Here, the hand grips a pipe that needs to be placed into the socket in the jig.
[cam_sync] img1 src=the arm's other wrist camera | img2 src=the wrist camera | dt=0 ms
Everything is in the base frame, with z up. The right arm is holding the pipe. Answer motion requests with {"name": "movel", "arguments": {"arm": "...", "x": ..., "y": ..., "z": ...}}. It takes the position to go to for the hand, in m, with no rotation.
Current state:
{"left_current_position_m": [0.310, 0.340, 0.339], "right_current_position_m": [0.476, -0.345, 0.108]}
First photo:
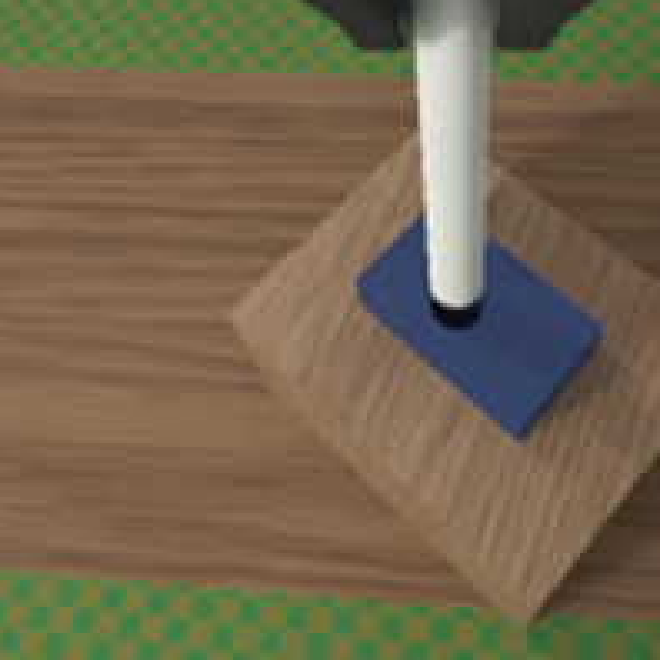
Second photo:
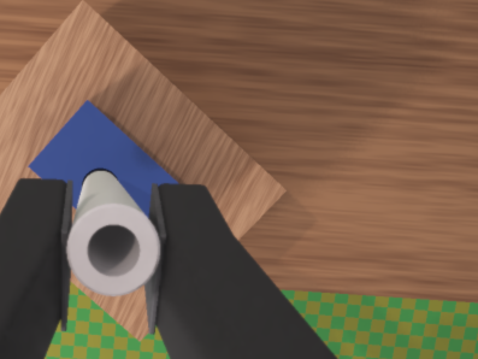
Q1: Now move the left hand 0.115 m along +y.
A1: {"name": "movel", "arguments": {"arm": "left", "x": 0.310, "y": 0.455, "z": 0.339}}
